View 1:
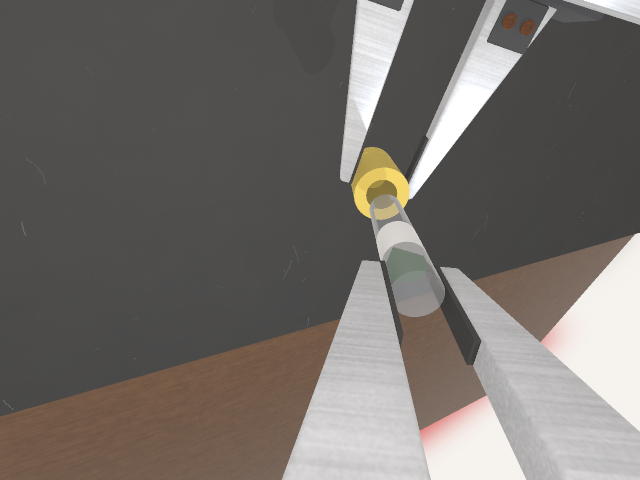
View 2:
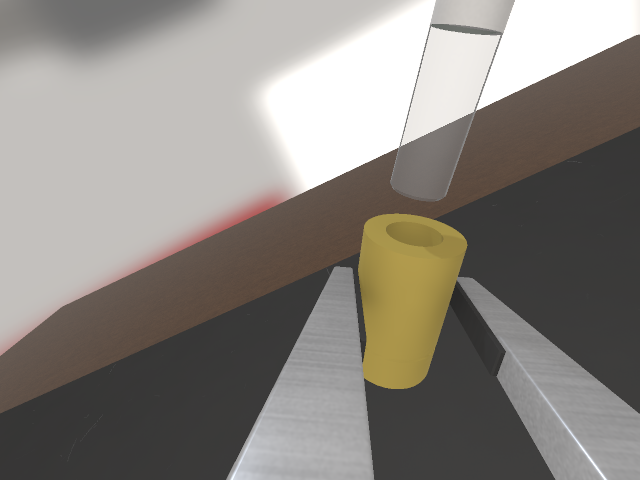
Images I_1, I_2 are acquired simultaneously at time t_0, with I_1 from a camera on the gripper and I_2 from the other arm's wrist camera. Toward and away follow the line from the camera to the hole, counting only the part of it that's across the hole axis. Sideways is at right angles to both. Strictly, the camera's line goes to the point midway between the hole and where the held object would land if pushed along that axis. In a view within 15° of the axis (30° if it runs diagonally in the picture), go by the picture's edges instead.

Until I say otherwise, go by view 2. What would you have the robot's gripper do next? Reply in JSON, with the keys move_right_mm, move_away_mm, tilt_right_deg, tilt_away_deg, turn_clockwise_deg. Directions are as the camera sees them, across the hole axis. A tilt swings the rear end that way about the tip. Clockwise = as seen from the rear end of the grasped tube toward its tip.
{"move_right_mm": 1.6, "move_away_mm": -2.4, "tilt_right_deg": -5, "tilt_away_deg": 2, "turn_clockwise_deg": 0}
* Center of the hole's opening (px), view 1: x=381, y=194
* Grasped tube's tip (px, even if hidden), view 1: x=385, y=208
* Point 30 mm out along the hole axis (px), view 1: x=392, y=219
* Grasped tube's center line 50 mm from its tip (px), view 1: x=403, y=257
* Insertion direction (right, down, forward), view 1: [0.02, -0.47, 0.88]
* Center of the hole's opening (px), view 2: x=414, y=233
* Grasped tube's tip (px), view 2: x=416, y=190
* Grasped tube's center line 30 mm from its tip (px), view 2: x=455, y=61
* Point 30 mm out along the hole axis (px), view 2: x=440, y=115
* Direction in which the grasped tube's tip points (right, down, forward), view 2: [-0.13, 0.85, 0.51]
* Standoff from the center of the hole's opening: 11.0 mm
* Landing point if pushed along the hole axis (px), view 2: x=408, y=228
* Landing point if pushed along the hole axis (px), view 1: x=381, y=200
